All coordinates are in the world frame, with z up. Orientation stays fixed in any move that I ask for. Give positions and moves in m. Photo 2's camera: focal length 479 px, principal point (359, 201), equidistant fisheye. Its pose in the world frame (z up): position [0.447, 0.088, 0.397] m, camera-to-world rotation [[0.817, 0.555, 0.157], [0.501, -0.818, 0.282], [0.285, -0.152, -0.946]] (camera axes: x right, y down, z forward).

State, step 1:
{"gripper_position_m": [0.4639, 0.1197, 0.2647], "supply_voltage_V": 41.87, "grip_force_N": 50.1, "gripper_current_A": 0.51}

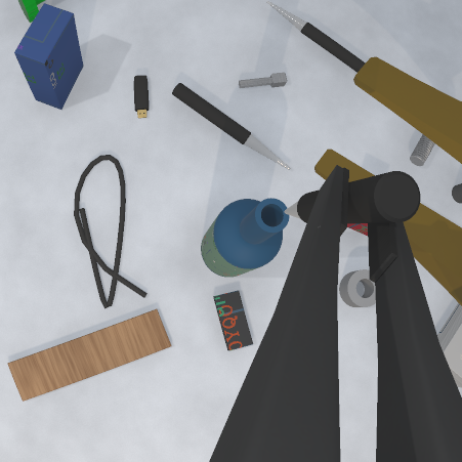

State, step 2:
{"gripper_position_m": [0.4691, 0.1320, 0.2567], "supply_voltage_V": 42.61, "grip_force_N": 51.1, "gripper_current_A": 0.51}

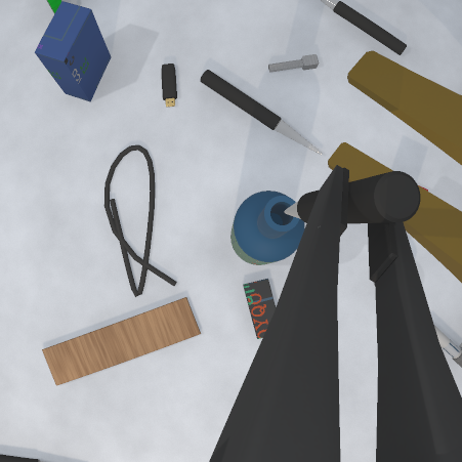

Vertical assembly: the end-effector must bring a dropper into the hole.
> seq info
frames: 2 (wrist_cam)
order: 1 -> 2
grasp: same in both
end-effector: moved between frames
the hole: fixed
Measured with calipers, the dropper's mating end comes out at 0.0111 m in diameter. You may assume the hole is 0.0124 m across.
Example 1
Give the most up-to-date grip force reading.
51.1 N
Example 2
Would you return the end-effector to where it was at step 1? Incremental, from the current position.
[-0.0052, -0.0123, 0.0080]
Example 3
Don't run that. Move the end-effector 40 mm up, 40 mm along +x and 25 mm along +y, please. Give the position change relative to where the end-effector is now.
[0.0400, 0.0250, 0.0400]
